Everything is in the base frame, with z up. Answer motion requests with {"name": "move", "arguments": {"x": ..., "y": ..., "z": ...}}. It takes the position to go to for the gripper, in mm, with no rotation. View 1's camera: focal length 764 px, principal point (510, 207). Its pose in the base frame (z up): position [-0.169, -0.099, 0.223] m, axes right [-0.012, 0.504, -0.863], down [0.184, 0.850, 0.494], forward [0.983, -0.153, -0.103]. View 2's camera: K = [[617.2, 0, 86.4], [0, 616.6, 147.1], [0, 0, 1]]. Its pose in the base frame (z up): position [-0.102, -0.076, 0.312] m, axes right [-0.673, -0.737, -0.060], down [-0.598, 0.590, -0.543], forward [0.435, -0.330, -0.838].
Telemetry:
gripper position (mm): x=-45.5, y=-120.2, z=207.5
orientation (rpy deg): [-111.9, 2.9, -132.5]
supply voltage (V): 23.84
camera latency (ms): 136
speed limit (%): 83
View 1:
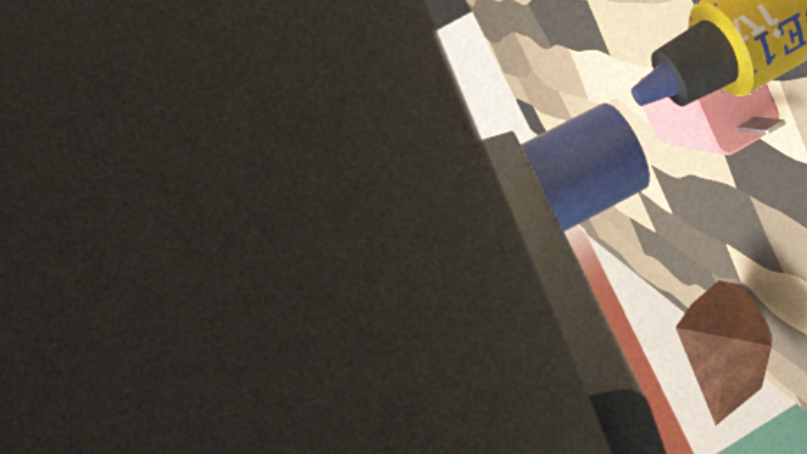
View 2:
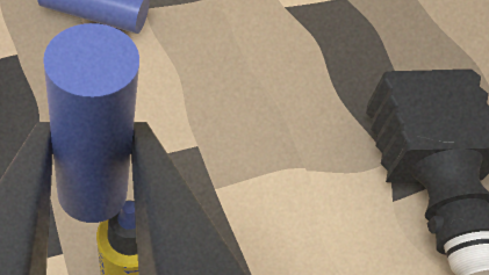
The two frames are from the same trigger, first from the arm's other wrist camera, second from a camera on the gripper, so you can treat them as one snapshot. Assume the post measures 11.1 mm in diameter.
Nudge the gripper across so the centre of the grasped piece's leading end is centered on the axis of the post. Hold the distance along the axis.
{"name": "move", "arguments": {"x": -52.8, "y": -124.9, "z": 207.5}}
